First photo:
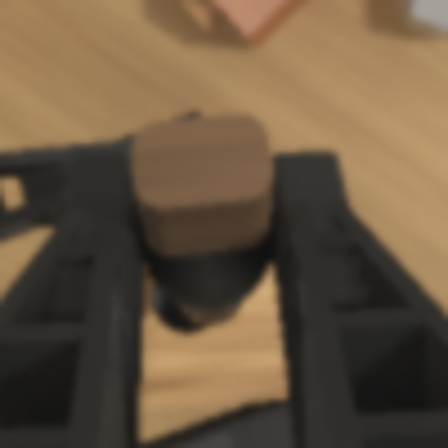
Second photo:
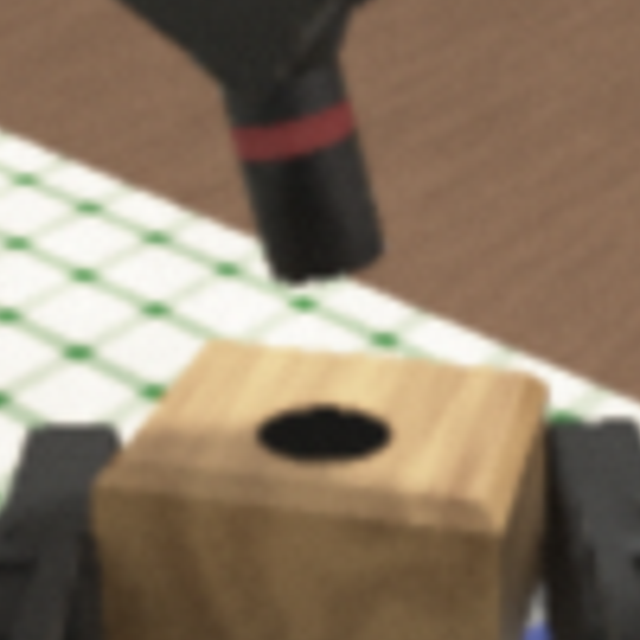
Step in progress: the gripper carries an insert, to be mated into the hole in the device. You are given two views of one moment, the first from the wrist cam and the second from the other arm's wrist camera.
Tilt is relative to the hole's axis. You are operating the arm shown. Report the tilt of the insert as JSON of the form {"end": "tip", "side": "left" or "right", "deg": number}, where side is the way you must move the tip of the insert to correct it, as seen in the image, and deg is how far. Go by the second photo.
{"end": "tip", "side": "left", "deg": 14}
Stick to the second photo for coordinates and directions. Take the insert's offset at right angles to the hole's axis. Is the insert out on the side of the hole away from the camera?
Yes
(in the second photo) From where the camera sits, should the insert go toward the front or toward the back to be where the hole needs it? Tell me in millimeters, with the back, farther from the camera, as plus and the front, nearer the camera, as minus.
-2.9 mm
